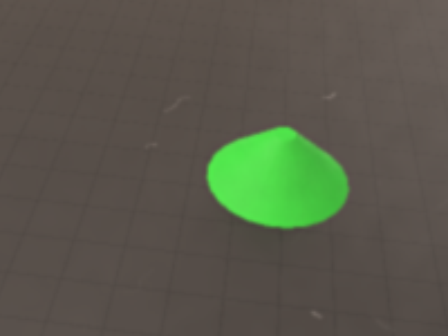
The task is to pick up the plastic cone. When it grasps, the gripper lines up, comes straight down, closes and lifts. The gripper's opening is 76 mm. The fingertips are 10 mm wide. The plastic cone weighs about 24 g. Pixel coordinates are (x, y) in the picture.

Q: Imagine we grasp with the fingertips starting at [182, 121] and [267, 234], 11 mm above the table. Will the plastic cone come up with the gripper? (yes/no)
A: no
